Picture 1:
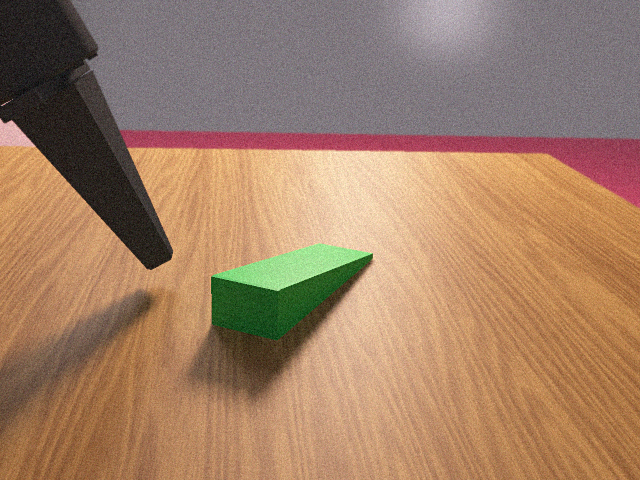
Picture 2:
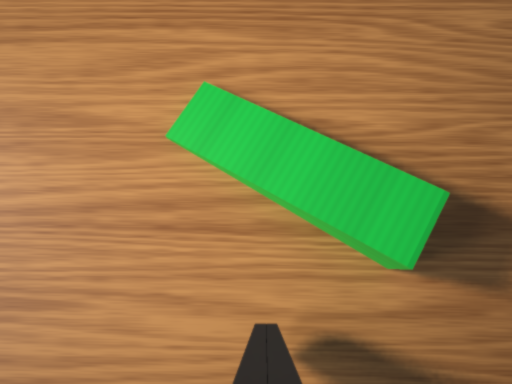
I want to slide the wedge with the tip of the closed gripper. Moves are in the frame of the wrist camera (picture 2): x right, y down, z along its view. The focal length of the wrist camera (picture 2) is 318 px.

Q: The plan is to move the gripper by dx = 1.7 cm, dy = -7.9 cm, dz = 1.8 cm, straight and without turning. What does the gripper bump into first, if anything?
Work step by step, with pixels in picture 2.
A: Path of the gripper's tip: (265, 336) to (305, 128)
Height above the table: 0.9 cm to 0.9 cm
After 4.2 cm, a finger hits the wedge at (298, 208).
Answer: The wedge

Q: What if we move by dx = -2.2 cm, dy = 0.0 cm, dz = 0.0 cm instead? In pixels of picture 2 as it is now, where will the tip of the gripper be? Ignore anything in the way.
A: (203, 336)

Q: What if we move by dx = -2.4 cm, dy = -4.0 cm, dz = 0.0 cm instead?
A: (199, 225)
